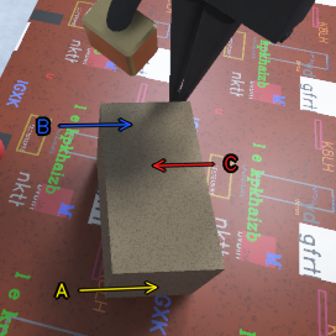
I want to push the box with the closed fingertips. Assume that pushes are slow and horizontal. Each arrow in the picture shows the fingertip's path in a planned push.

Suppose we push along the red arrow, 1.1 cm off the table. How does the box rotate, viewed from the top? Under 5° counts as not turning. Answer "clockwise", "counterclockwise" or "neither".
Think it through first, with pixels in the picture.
The push goes from [212, 164] to [154, 165].
In the picture, it goes mostly left.
The center of mass is at [147, 201]. Projected to the push's height, it's at [141, 215].
The push's line passes above the center of mass.
Pushing left, above the center of mass, turns it counterclockwise.
Answer: counterclockwise
